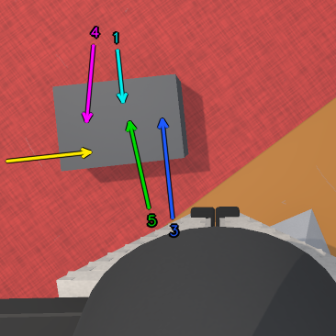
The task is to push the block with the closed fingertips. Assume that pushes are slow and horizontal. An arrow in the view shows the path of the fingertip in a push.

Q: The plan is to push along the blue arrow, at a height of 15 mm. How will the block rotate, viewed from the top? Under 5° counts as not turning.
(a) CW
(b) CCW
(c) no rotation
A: b
